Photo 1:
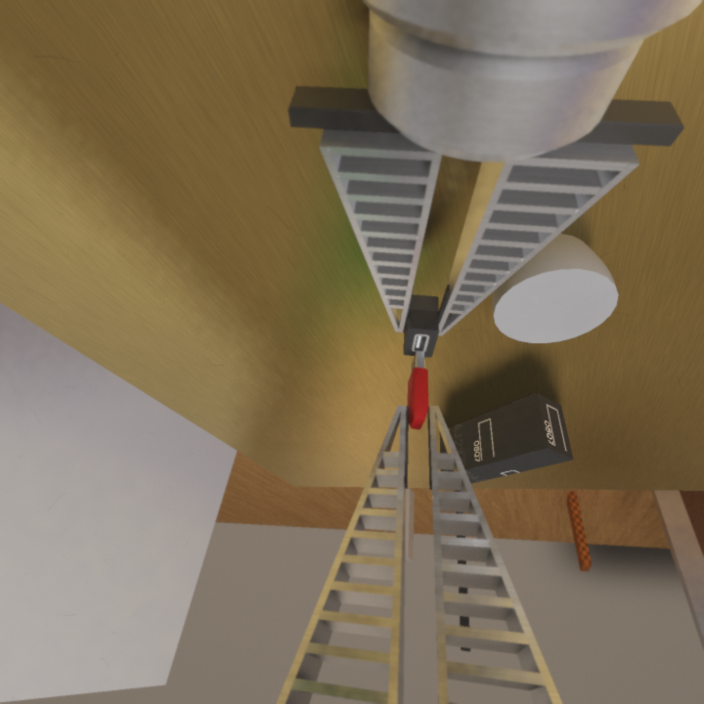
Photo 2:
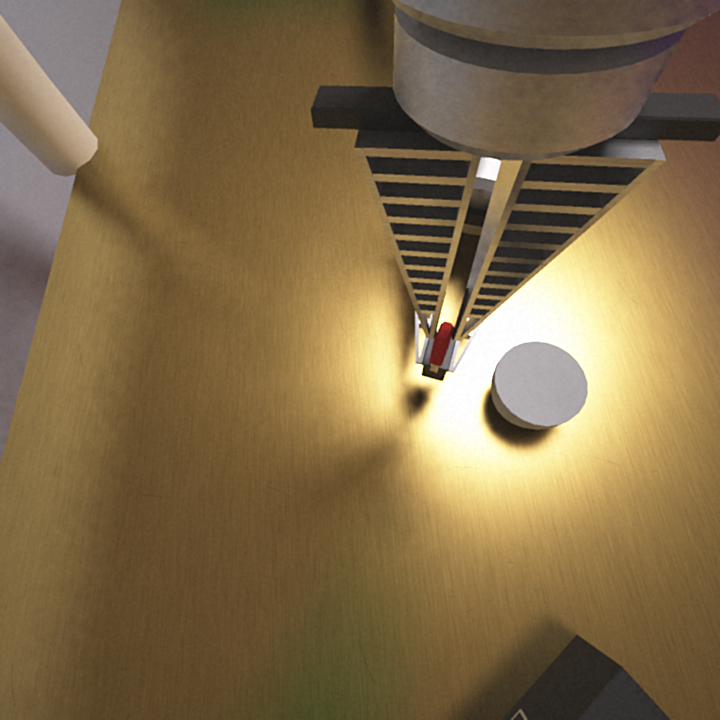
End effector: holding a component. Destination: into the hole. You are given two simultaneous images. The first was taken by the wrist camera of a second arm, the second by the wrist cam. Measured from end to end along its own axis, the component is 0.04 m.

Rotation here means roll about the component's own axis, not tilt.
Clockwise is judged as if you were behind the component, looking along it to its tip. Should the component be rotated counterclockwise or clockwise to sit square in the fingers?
Counterclockwise
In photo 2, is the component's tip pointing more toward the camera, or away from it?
Away
